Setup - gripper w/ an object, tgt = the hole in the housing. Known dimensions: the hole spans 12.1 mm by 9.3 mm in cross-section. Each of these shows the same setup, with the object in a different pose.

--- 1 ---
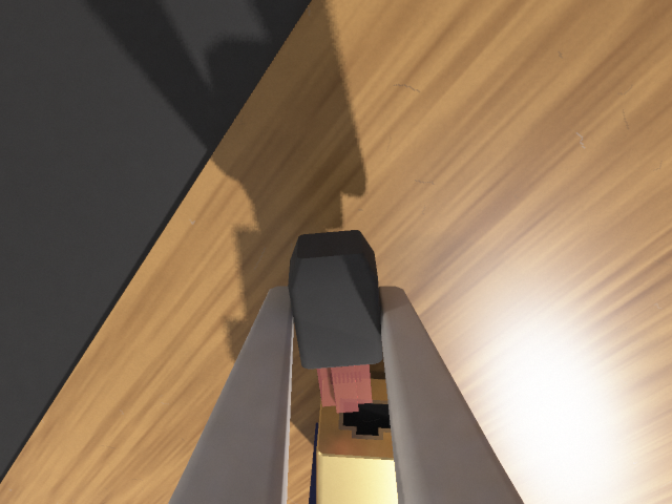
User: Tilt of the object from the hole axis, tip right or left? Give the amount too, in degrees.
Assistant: right, 7°
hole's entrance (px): (367,415)
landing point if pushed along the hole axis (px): (345,419)
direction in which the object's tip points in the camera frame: [0.09, 0.83, 0.55]

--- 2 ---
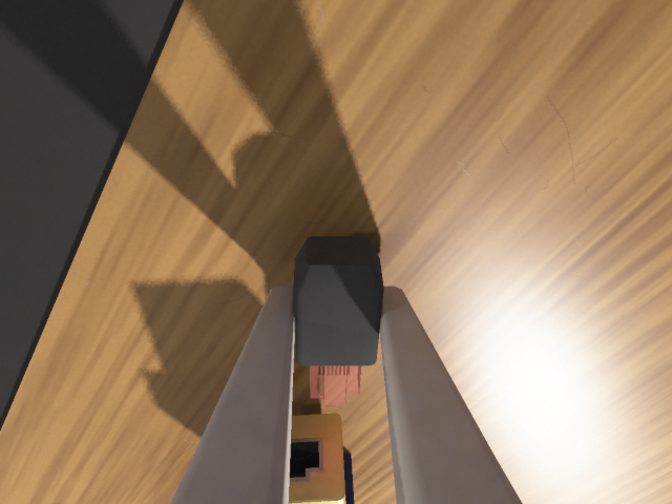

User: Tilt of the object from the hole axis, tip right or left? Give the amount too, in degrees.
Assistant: left, 3°
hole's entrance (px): (294,455)
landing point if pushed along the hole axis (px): (336,422)
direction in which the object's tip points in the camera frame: [-0.02, 0.78, 0.63]

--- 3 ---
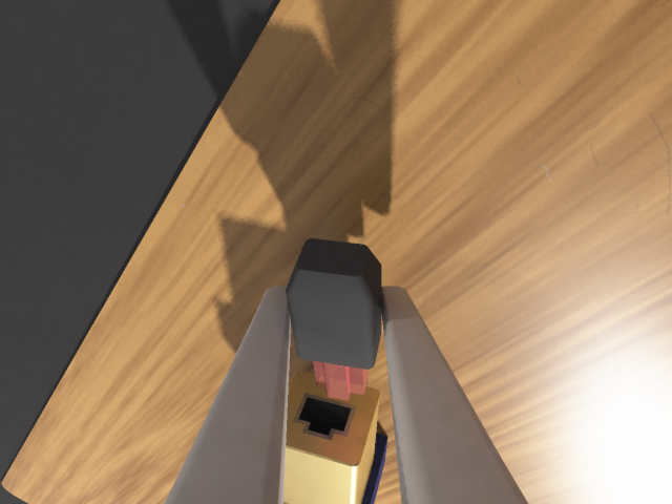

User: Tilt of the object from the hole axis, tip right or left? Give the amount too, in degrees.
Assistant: right, 4°
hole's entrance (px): (325,413)
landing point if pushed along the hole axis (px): (342,409)
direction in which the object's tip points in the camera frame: [0.06, 0.71, 0.70]

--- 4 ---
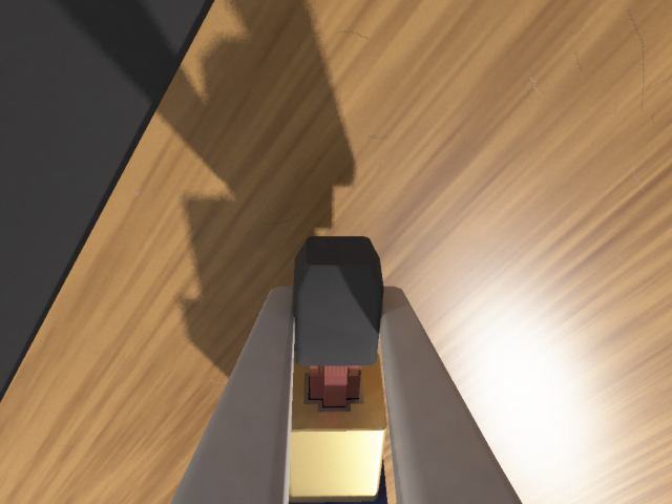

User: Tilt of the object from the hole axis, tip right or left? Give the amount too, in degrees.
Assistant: 0°
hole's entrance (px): (333,387)
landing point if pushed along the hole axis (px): (334,387)
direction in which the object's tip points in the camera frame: [-0.02, 0.78, 0.63]

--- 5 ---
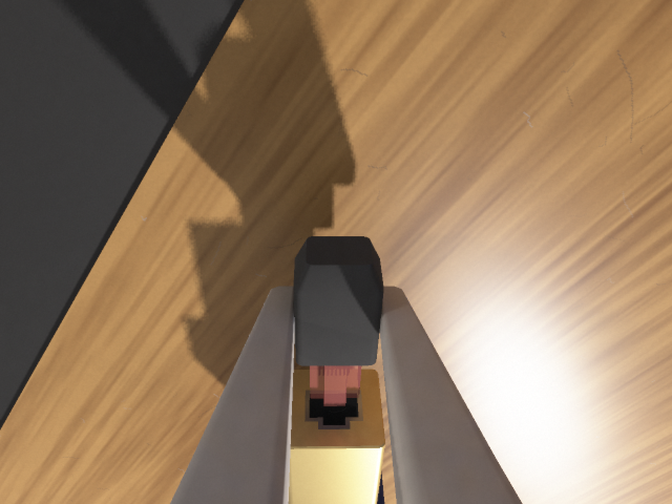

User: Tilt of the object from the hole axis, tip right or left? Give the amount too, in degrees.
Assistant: 0°
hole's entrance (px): (333,405)
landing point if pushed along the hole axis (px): (333,405)
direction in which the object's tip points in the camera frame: [-0.02, 0.78, 0.63]

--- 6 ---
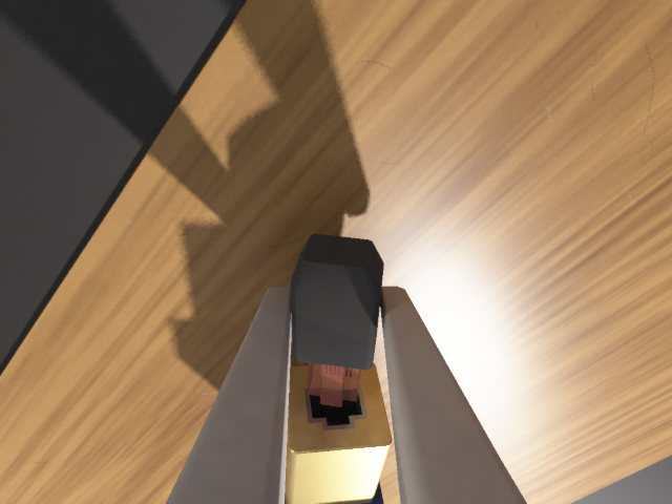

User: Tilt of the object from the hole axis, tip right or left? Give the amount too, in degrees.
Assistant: right, 4°
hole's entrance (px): (335,403)
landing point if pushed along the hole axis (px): (333,394)
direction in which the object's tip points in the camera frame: [-0.02, 0.78, 0.63]

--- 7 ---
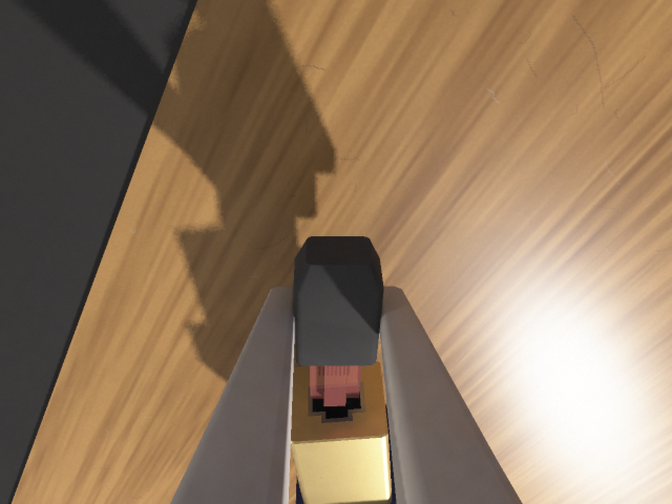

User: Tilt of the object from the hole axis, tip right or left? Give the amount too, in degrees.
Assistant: left, 6°
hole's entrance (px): (336,398)
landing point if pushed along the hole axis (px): (336,405)
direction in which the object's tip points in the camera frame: [-0.02, 0.78, 0.63]

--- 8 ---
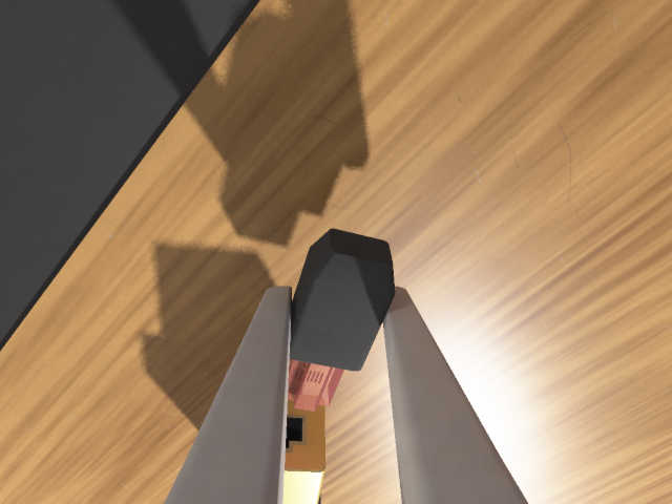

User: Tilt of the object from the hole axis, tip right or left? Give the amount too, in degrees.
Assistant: left, 9°
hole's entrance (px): (279,428)
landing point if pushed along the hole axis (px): (297,439)
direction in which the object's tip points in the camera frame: [-0.29, 0.80, 0.52]
